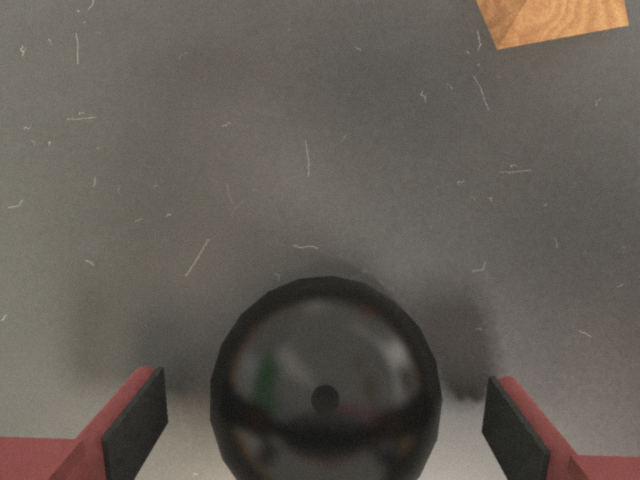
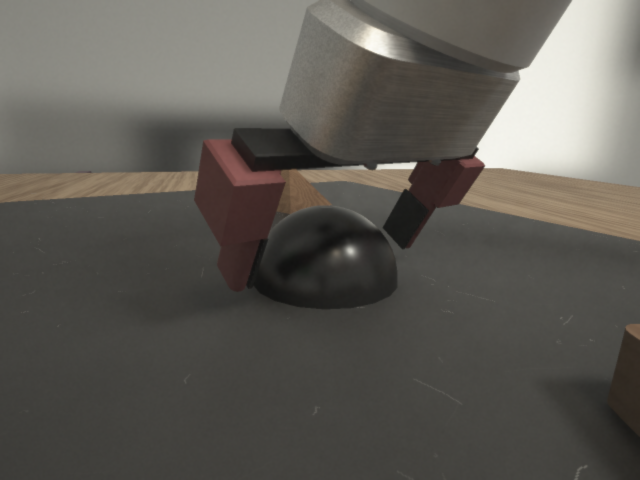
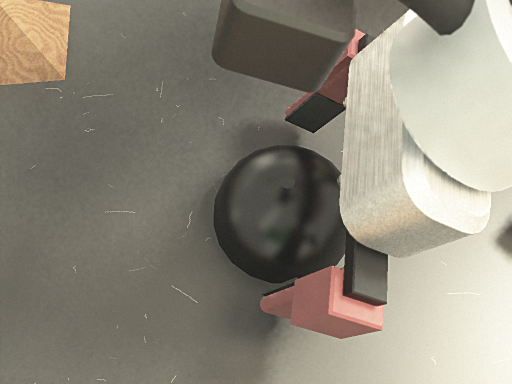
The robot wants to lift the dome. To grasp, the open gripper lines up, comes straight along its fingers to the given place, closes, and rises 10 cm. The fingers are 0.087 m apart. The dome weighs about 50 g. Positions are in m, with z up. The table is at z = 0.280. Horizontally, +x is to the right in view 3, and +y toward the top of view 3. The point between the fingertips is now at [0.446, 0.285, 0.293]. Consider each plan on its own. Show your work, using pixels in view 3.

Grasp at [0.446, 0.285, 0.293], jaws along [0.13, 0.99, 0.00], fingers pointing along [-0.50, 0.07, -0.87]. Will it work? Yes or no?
Open fingertips: [278, 296] and [298, 127]
Their height above the table: 0.013 m
Way in: clear.
The fingers overlap it by 0.022 m from their tips.
Width at the pads: 0.063 m
Once gripped, the pads press on it about 20° from head-on.
Weight: about 50 g
Center of mass: [285, 204]
The pads can hold that.
Answer: Yes

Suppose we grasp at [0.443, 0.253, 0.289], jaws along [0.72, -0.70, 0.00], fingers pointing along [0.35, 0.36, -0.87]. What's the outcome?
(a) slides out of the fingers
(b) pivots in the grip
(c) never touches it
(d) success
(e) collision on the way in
Open fingertips: [215, 211] and [360, 343]
Their height above the table: 0.009 m
Way in: a finger hits the dome at [221, 196].
Answer: e

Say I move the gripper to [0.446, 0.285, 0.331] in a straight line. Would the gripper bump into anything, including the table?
Path of the gripper's tip: [289, 205] to [294, 162]
Height above the table: 0.013 m to 0.051 m
Nothing is in the way.
Answer: No.

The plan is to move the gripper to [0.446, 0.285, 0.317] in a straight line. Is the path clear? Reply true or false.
Path of the gripper's tip: [289, 205] to [292, 180]
Height above the table: 0.013 m to 0.037 m
Nothing is in the way.
Answer: true

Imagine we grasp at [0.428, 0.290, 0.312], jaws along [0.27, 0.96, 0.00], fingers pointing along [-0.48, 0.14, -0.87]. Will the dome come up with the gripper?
Open fingertips: [219, 266] and [275, 97]
Their height above the table: 0.032 m
Way in: clear.
The fingers overlap it by 0.007 m from their tips.
They meet a corner or a slope.
That's too steep for friction to hold.
Answer: No.

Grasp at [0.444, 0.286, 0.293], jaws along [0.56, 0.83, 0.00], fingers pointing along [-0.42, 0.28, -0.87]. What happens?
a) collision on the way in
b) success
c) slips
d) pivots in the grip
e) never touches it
Open fingertips: [232, 277] and [333, 136]
Their height above the table: 0.013 m
Way in: clear.
The fingers overlap it by 0.023 m from their tips.
Width at the pads: 0.063 m
Once gripped, the pads press on it about 20° from head-on.
Weight: about 50 g
Center of mass: [285, 204]
The pads can hold that.
Answer: b
